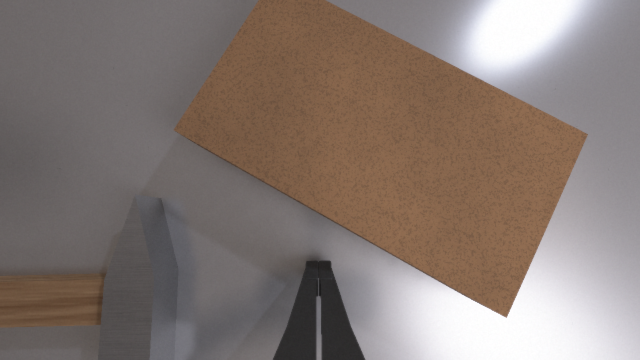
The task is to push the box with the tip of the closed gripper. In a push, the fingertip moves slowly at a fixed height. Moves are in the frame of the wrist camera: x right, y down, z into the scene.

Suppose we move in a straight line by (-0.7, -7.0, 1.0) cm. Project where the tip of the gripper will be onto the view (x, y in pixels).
(309, 161)

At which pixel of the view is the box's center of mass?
(374, 141)

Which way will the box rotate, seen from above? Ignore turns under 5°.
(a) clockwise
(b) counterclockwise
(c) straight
a
